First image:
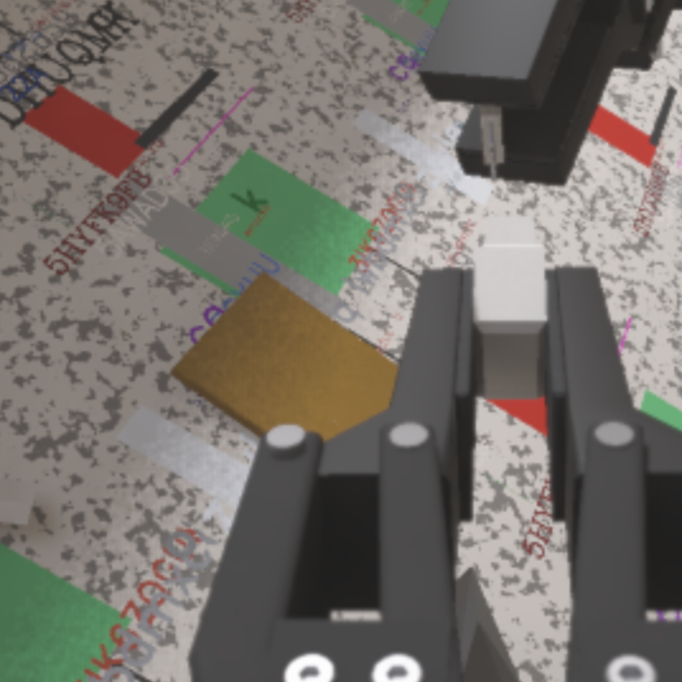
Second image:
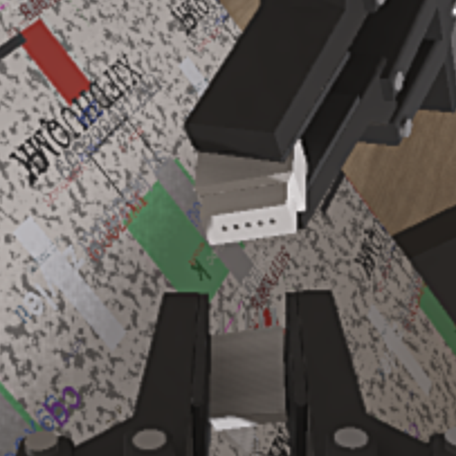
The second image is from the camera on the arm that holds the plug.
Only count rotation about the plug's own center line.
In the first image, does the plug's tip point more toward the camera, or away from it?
toward
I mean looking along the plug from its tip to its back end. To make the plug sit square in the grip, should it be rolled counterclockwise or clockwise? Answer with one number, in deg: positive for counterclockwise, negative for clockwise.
+12.2
